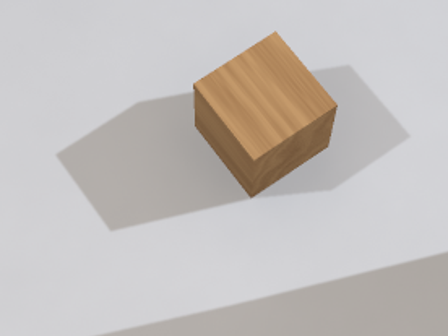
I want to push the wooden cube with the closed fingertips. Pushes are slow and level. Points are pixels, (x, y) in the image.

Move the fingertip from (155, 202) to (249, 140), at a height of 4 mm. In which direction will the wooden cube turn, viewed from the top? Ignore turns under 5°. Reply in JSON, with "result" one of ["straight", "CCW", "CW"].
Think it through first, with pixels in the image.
In the image, it goes mostly right.
The center of mass is at (263, 116). Projected to the push's height, it's at (261, 133).
The push's line passes through the center of mass.
Pushing right, through the center of mass, slides it with almost no turn.
Answer: {"result": "straight"}
